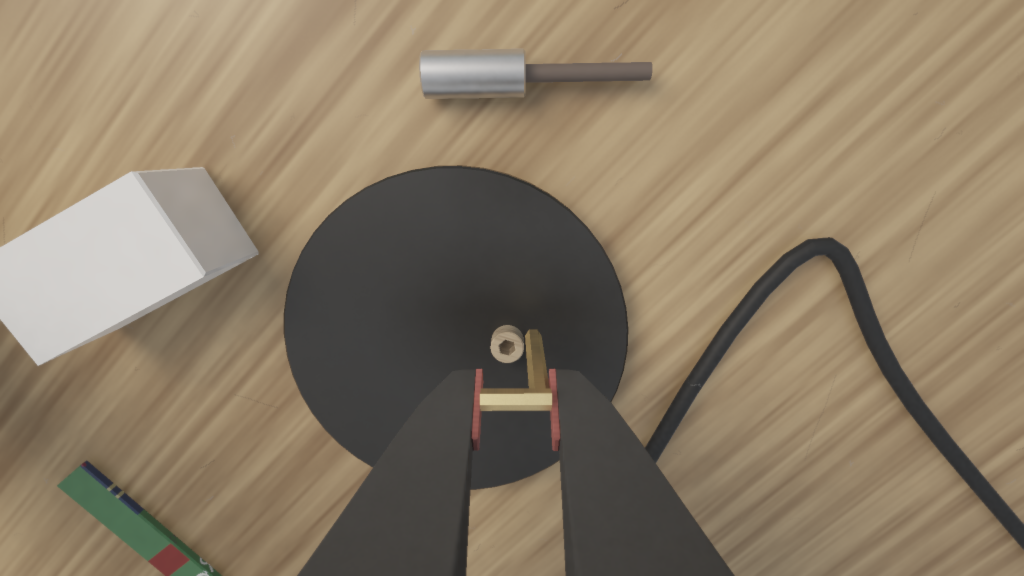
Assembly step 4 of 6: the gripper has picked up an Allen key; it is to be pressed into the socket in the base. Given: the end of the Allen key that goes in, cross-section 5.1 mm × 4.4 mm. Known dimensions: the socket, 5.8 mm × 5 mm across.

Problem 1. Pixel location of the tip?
(533, 335)
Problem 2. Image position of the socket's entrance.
(507, 348)
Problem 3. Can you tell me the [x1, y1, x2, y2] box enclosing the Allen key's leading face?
[525, 328, 540, 342]
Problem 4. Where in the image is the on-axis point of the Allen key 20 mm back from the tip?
(536, 362)
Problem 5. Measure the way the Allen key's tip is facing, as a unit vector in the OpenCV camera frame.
[0.00, -0.28, 0.96]
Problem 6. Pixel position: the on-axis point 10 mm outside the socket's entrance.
(506, 360)
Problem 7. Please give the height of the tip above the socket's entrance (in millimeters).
6
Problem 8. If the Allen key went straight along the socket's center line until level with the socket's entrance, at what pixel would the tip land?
(532, 329)
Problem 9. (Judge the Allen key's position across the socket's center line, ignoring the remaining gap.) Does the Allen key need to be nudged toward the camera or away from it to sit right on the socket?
Away from it
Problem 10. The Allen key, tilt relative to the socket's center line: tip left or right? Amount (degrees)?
0 deg
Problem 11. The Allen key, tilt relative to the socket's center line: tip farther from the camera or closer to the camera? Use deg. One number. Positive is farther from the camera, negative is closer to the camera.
-1
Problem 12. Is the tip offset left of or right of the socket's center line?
right
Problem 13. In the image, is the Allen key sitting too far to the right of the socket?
Yes
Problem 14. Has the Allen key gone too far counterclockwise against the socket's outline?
Yes
